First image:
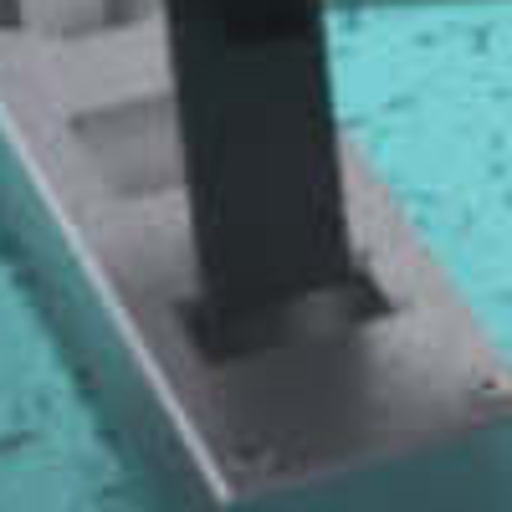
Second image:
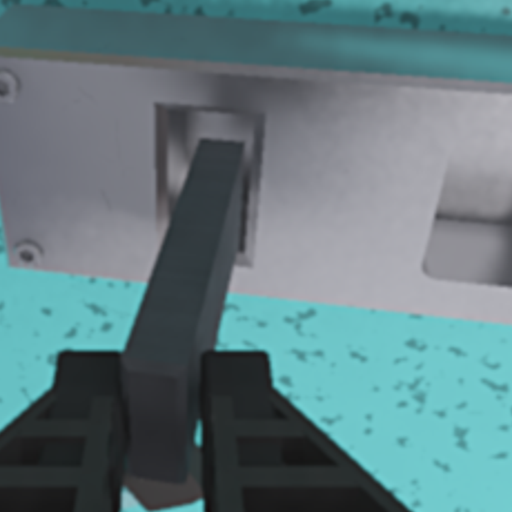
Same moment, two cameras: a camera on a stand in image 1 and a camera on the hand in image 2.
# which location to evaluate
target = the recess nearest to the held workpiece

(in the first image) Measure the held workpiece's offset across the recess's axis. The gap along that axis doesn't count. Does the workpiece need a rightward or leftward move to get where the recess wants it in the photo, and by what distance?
Rightward, 1.5 mm

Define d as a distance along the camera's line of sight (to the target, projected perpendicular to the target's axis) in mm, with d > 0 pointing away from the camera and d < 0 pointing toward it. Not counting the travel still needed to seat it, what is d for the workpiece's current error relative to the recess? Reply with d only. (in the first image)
2.1

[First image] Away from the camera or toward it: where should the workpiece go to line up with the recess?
Toward it

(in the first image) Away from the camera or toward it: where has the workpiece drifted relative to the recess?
Away from it
